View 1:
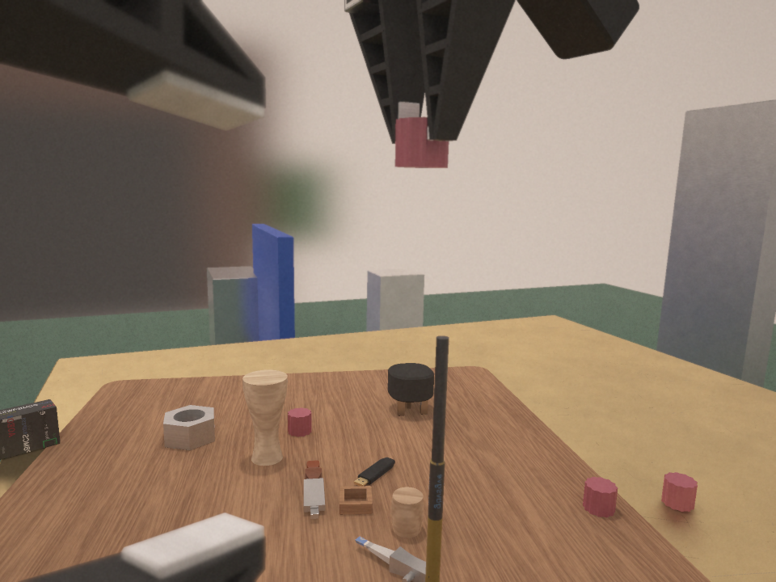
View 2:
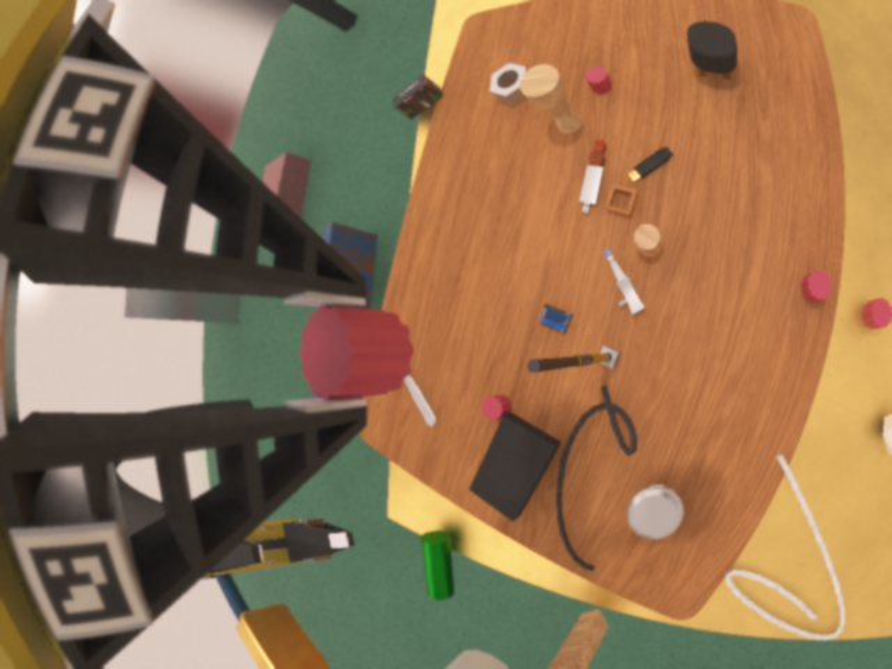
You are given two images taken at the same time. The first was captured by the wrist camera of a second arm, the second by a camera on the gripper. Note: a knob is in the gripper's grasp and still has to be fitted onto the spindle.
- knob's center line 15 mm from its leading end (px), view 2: (332, 352)
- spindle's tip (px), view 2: (533, 366)
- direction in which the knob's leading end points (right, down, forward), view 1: [-0.02, 0.98, 0.19]

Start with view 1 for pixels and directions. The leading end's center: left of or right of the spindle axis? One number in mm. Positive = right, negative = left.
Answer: -11.0

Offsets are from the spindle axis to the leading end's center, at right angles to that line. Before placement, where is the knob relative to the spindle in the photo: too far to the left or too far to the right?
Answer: It's too far to the left.
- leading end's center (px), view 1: (421, 167)
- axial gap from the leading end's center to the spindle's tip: 67.6 mm
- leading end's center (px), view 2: (383, 352)
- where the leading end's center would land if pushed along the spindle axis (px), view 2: (511, 350)
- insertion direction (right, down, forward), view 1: [-0.02, 0.98, 0.19]
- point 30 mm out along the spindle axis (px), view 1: (445, 264)
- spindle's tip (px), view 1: (442, 337)
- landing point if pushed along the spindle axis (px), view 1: (415, 336)
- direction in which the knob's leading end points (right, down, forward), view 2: [0.61, 0.03, 0.79]
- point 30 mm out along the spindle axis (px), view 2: (494, 370)
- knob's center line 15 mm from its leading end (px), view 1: (422, 127)

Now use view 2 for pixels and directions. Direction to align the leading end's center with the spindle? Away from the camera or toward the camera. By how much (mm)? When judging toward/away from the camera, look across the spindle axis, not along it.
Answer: toward, 8.9 mm
